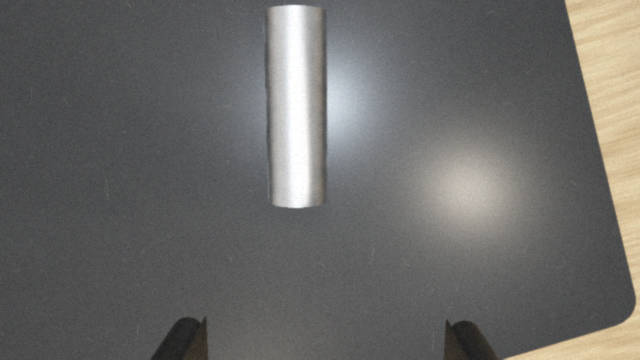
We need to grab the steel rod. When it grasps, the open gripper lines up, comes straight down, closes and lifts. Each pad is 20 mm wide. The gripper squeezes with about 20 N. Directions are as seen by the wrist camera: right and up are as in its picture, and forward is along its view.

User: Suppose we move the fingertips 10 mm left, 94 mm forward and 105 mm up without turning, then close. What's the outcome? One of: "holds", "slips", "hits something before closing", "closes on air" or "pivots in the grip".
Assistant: holds
